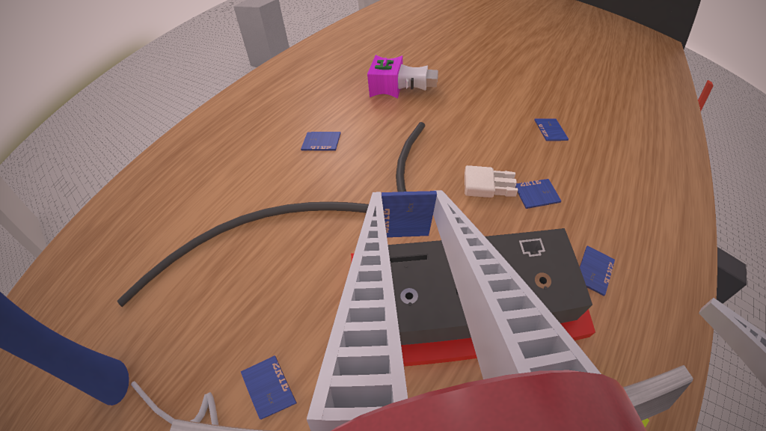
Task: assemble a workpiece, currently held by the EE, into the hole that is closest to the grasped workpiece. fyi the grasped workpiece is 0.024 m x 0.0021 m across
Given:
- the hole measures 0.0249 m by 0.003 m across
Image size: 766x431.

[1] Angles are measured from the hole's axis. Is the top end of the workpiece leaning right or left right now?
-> Right
